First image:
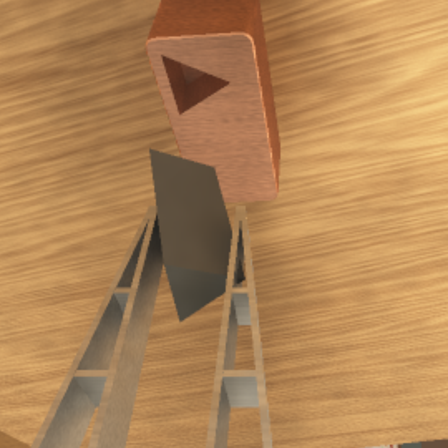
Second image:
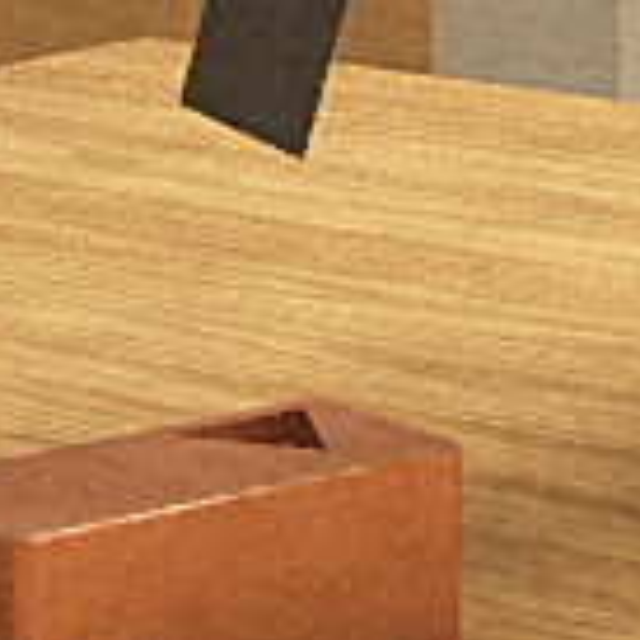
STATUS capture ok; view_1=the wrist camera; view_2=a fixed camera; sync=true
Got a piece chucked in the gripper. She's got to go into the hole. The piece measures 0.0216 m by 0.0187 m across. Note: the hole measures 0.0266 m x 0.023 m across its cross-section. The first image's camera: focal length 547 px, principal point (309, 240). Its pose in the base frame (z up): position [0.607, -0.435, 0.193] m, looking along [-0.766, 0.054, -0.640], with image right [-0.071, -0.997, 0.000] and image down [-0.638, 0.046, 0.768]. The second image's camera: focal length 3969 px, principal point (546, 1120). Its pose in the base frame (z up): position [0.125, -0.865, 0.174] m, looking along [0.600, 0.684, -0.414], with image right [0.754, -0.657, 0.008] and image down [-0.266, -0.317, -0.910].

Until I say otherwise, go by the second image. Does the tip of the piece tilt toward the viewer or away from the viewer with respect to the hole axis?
Away
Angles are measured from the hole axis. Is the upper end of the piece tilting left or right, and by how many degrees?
Right, 15.6 degrees
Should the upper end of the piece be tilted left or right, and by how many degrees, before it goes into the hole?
Left, 15.6 degrees
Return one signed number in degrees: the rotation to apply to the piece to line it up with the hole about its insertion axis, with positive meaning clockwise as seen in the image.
-4.1
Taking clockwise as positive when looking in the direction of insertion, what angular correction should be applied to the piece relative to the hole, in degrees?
-4.1°
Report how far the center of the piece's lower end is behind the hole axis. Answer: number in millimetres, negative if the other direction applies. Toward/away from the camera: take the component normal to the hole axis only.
-1.9
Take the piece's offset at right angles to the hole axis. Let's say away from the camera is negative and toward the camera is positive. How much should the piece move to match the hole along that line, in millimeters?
-1.9 mm
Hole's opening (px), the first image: (190, 85)
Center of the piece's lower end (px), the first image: (176, 173)
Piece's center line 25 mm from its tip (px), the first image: (184, 221)
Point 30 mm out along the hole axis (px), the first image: (178, 136)
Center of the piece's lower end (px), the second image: (260, 125)
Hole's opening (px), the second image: (266, 430)
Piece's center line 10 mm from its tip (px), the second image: (276, 61)
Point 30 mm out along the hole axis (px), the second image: (262, 236)
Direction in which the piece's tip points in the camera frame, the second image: [-0.29, 0.81, 0.52]
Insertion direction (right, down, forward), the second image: [-0.01, 0.91, 0.41]
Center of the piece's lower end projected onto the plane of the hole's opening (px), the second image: (266, 433)
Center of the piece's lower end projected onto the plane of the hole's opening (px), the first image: (195, 87)
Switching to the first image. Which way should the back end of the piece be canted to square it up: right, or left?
It should be canted left.
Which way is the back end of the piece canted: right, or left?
It's canted right.
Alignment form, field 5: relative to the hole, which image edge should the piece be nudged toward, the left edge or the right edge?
Left edge
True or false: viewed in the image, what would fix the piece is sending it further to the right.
False
